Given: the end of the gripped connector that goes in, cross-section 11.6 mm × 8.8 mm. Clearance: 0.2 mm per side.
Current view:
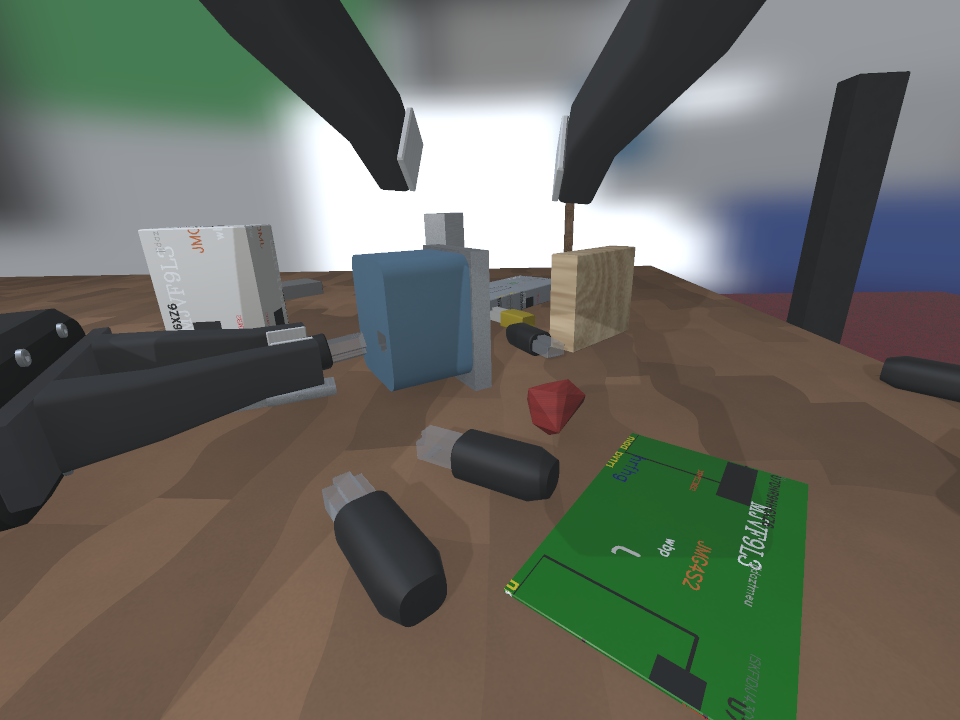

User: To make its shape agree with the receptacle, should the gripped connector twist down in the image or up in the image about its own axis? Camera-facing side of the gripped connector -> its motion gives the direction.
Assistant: down
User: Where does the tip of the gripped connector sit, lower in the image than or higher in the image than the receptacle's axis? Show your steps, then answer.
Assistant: Tip at (362, 341), receptacle at (381, 340)
Gap along the axis ≈ 8.0 mm
Pushed straight in, it lands at (380, 338)
Its miss has a component of 2.0 px up in the image
Scale that way ≈ 2.25 px/mm
Offset = 2.0 / 2.25 = 0.9 mm
Answer: higher
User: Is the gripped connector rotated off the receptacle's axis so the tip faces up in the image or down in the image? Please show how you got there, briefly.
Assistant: Tip at (362, 341)
10 mm back along its center line: (339, 347)
If it were straight, that would be at (339, 345)
The difference has a component of 1.8 px down in the image
At about 2.35 px/mm, that's 1.8 / 2.35 = 0.8 mm
Its tail end leans asin(0.8 / 10) = 5° that way, so its tip points up in the image
Answer: up
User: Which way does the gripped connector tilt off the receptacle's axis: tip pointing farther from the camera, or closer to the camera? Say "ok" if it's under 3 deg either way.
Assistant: ok
